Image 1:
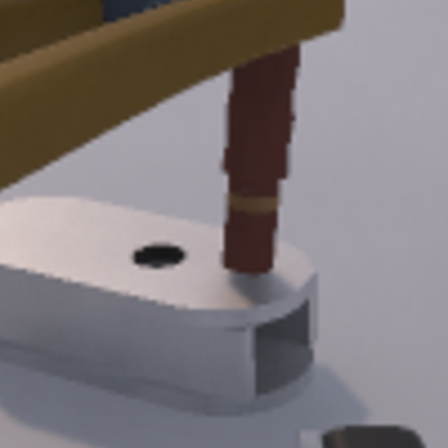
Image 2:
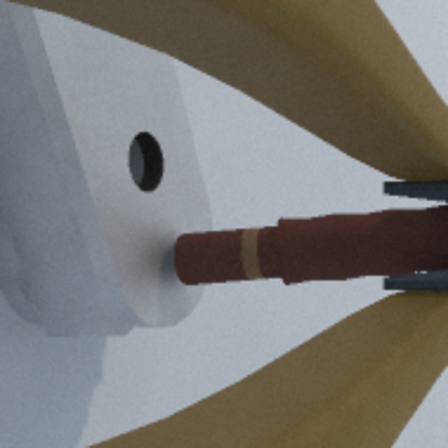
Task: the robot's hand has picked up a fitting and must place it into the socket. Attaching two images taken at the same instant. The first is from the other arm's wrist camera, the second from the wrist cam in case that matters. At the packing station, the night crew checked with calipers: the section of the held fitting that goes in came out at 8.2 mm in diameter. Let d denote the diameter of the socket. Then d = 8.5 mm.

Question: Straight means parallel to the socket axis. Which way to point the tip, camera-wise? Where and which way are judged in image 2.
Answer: Away from the camera.
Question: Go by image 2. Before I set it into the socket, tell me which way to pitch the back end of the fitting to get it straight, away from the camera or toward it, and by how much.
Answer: Toward the camera by 10°
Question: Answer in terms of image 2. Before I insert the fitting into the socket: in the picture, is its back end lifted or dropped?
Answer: Lifted
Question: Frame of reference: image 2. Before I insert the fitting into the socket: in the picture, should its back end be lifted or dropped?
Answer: Dropped
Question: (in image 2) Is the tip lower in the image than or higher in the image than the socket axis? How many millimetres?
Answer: 15.0 mm lower
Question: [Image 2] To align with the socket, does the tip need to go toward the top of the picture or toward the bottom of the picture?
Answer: up
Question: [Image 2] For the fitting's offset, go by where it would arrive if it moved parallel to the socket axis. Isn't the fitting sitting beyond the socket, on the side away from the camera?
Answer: Yes
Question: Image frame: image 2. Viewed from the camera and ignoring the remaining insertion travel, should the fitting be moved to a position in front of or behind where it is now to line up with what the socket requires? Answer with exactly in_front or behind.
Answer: in_front
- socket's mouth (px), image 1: (159, 256)
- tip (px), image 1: (247, 267)
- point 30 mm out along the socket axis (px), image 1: (149, 83)
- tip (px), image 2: (183, 259)
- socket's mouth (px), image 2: (146, 162)
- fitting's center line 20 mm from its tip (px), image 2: (312, 249)
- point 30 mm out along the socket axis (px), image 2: (341, 155)
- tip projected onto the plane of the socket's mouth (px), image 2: (175, 259)
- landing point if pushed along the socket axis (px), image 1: (247, 274)
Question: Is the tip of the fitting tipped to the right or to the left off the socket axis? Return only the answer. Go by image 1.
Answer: left
